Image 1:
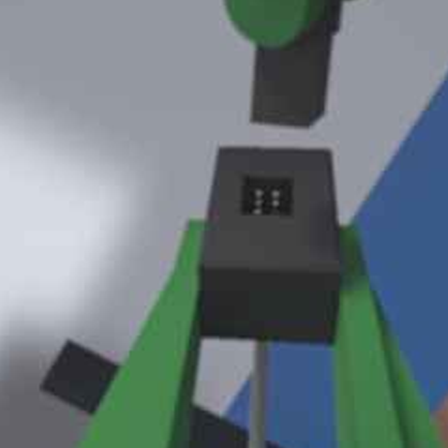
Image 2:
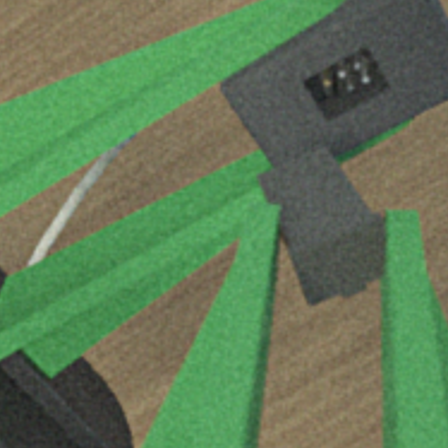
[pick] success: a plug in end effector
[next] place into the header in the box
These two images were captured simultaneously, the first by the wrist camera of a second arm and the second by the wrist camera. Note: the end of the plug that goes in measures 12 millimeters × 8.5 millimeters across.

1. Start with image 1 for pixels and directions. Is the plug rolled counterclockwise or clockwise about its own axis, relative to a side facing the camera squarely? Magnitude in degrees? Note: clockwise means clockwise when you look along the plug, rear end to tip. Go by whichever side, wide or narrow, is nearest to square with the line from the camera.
11 degrees clockwise
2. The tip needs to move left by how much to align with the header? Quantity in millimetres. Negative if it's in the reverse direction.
2.8
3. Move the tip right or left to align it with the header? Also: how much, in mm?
2.8 mm left
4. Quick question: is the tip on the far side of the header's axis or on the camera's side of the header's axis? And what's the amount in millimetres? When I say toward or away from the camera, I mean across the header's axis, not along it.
10.7 mm to the camera's side
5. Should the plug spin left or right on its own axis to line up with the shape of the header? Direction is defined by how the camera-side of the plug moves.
right
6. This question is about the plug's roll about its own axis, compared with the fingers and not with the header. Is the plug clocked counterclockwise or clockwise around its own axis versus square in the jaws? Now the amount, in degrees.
19 degrees counterclockwise
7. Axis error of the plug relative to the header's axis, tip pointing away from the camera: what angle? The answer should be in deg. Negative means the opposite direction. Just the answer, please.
-16
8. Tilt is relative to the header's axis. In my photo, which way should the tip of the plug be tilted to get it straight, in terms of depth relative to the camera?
Away from the camera
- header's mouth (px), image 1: (267, 195)
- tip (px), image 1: (288, 120)
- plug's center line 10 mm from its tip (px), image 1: (295, 48)
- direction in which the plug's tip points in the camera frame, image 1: [-0.04, 0.94, 0.35]
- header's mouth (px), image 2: (346, 85)
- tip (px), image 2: (298, 182)
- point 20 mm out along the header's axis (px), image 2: (348, 140)
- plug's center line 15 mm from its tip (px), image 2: (322, 224)
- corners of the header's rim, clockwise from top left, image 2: (301, 81), (366, 45), (391, 88), (327, 122)
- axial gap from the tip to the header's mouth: 19.4 mm
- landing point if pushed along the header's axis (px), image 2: (300, 126)
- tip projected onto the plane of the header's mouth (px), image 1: (282, 231)
